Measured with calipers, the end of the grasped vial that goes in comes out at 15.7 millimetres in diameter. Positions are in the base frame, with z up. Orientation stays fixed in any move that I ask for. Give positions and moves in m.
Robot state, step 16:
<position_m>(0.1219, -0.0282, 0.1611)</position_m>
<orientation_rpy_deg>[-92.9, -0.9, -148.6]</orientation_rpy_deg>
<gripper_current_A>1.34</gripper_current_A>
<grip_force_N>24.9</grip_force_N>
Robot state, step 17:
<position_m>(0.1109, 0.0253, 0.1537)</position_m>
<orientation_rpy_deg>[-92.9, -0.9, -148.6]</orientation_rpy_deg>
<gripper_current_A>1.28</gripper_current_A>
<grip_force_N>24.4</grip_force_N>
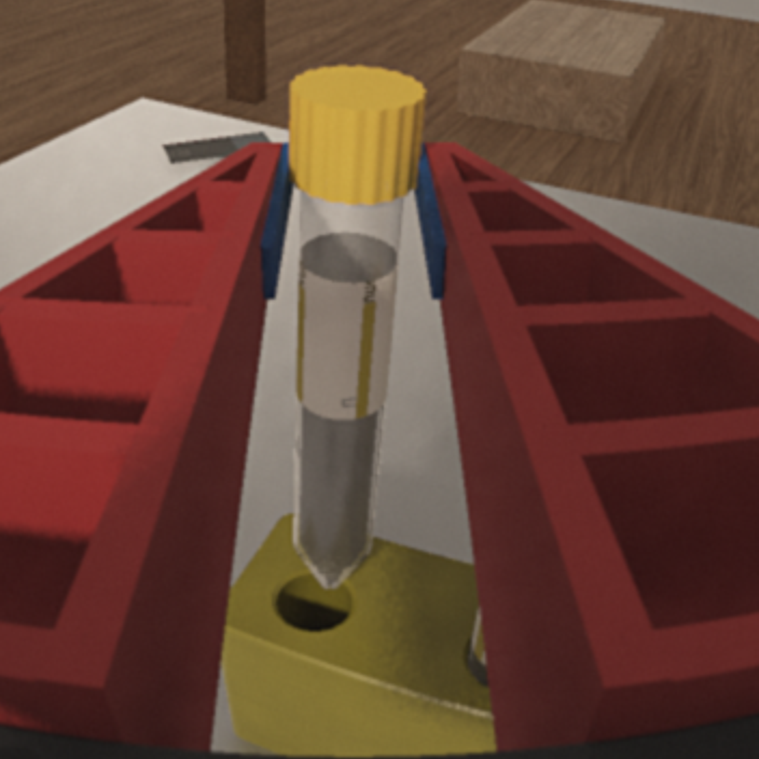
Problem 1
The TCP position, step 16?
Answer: (0.1219, -0.0282, 0.1611)
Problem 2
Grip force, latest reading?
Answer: 24.4 N
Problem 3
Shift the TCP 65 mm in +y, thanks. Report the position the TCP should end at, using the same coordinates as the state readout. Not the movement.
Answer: (0.1109, 0.0903, 0.1537)
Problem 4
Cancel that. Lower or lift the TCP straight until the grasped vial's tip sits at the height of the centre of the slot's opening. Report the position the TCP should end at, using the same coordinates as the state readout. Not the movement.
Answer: (0.1109, 0.0253, 0.1476)
